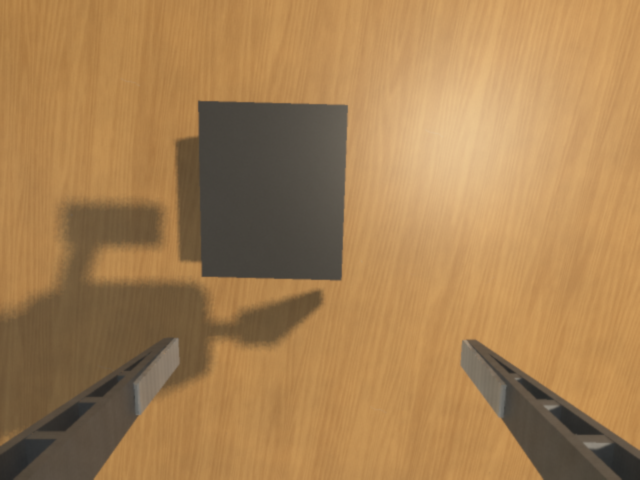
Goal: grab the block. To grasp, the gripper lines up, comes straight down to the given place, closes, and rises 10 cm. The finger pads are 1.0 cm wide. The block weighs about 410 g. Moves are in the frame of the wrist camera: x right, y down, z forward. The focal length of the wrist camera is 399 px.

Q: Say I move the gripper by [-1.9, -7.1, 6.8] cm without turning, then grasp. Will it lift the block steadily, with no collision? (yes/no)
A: yes

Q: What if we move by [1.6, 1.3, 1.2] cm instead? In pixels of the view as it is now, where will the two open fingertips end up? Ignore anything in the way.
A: [231, 377] and [491, 379]

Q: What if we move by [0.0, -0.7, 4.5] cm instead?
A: [213, 309] and [426, 311]
